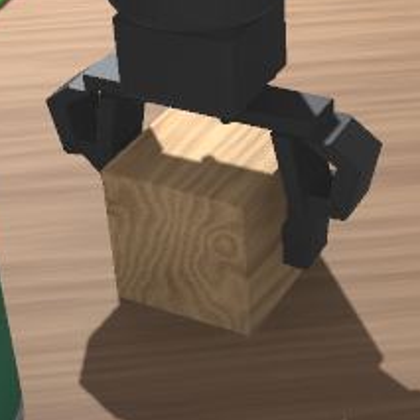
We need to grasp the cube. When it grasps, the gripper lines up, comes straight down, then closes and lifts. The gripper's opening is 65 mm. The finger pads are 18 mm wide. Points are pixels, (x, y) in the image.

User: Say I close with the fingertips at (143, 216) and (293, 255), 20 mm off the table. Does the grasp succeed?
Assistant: Yes
